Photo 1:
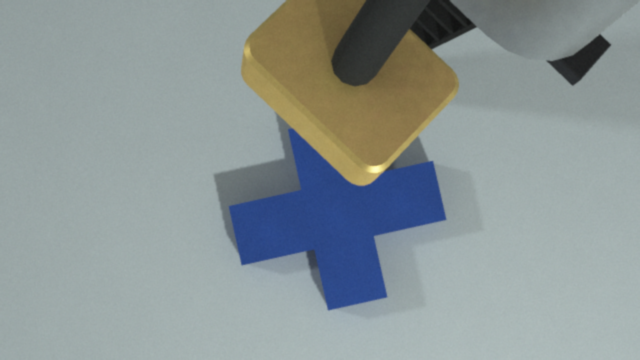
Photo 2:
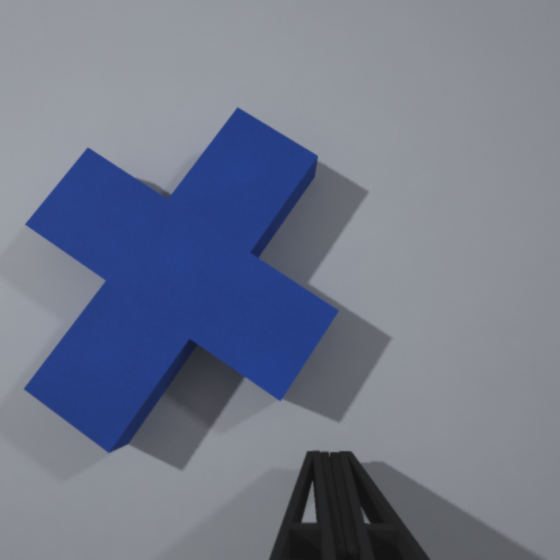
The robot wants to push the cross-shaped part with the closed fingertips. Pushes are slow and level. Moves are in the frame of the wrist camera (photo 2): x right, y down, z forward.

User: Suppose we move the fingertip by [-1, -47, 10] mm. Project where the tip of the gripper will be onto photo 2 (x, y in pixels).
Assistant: [320, 275]

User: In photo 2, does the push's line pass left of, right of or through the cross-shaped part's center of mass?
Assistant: Right of it

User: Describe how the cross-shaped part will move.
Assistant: It slides, and turns counterclockwise by about 20° (seen from above).

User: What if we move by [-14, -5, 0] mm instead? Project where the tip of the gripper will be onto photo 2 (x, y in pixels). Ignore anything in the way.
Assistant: [274, 441]
